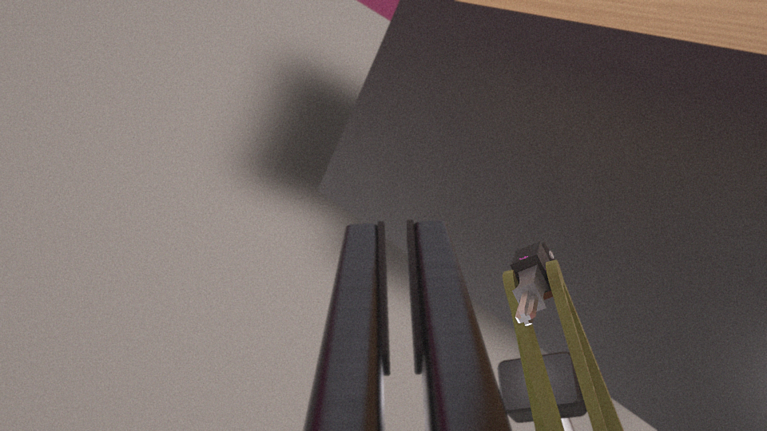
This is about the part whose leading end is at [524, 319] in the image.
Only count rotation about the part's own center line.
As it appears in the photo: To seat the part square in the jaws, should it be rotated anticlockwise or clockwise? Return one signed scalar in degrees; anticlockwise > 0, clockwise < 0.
-9
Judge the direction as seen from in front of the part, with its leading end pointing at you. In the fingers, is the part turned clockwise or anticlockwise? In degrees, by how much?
9 degrees anticlockwise
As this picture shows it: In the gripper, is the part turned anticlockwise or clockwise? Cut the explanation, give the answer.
anticlockwise
